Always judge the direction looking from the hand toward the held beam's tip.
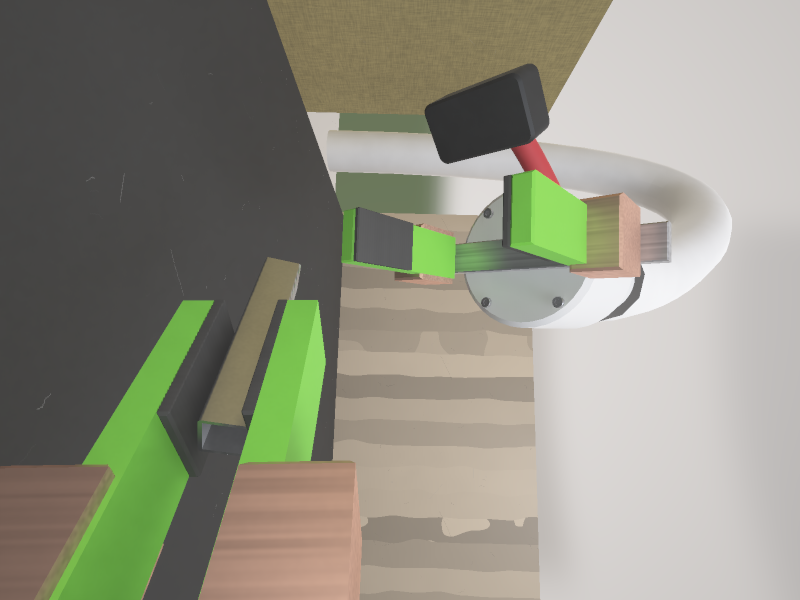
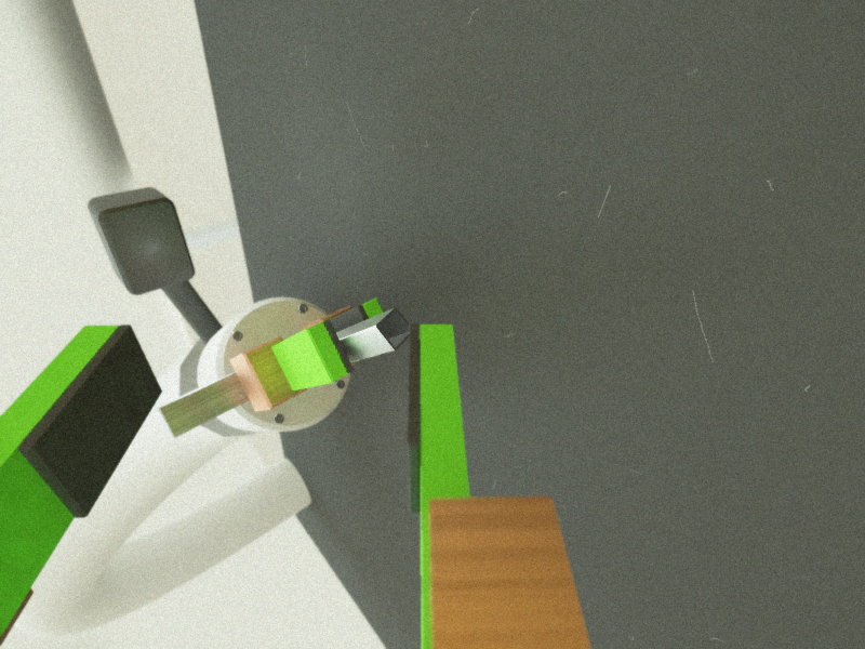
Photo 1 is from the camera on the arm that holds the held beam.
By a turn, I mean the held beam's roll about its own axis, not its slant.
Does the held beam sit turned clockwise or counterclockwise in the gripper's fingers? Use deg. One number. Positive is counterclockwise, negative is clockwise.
-15
